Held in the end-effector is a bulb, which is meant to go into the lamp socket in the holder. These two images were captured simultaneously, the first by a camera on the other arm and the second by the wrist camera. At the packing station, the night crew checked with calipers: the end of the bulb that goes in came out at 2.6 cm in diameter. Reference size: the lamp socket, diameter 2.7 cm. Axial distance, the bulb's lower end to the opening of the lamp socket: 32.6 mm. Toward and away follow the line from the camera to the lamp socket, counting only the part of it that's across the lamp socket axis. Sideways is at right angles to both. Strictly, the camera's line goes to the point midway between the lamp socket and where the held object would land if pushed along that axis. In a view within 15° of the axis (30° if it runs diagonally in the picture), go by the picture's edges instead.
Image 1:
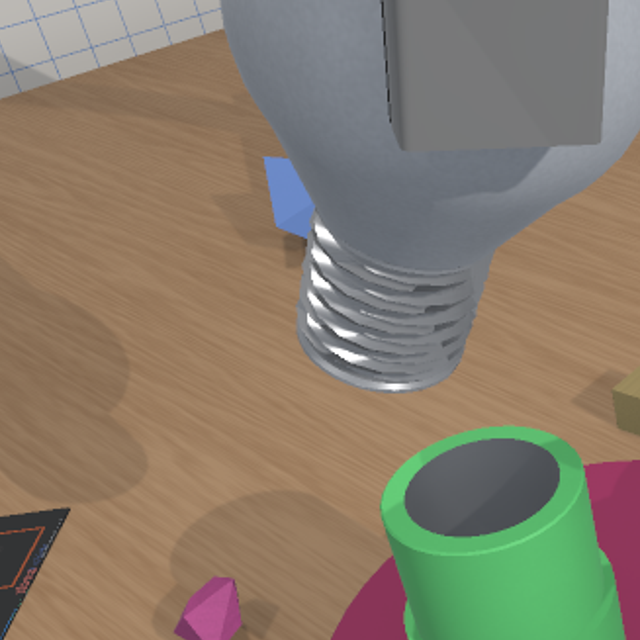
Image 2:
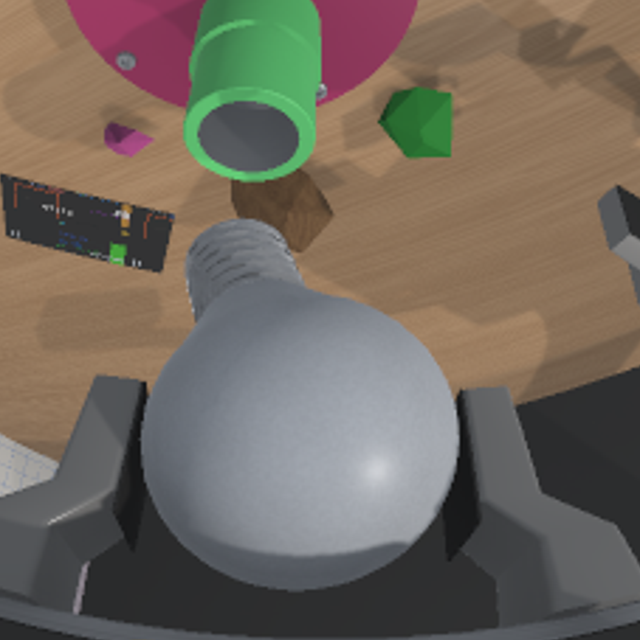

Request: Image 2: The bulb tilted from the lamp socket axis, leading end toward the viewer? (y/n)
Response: no
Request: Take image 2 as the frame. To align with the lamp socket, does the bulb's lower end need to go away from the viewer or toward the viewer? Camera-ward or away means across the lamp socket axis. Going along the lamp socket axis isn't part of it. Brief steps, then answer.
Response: Image 2: leading end at (235, 260), lamp socket at (248, 138)
Image 1: leading end at (380, 338), lamp socket at (482, 484)
Let g be the gap along the axis, d the offset away from image 2's camera, and s the offset to the right in image 2
s ≈ 0.0 mm
In image 2 it looks 30.0 mm out along the axis: 0.71 g + 0.7 d = 30.0
In image 1 it looks -9.6 mm across the axis (right is positive): -1.0 d - 0.04 s = -9.6
Solving: g = 32.8 mm, d = 9.6 mm
Answer: toward
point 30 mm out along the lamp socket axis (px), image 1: (446, 339)
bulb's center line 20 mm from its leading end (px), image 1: (403, 240)
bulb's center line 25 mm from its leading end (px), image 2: (258, 325)
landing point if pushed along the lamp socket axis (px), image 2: (246, 162)
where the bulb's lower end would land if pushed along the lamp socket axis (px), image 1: (427, 497)
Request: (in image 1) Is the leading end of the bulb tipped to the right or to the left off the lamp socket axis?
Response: left
